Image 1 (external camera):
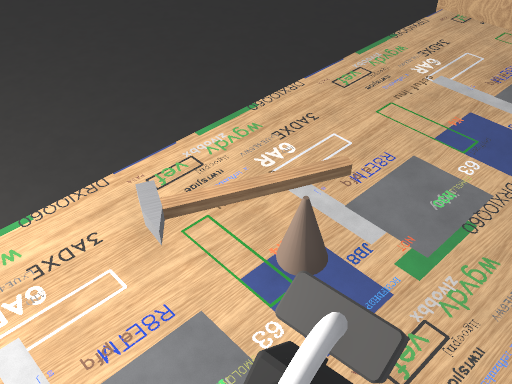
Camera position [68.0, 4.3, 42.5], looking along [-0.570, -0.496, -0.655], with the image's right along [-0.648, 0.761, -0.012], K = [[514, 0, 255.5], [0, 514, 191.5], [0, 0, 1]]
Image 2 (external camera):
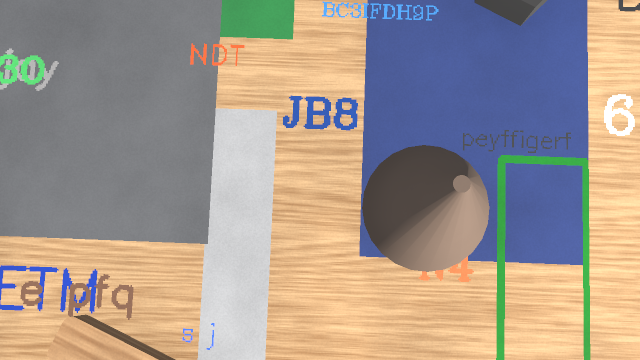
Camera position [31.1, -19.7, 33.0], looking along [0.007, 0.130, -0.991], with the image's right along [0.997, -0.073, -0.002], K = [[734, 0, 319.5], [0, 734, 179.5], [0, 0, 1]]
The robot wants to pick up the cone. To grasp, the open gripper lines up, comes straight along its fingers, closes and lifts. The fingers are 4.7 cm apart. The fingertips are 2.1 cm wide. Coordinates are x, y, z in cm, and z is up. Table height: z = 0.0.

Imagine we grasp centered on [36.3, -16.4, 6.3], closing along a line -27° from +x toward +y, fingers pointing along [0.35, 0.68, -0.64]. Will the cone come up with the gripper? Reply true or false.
true
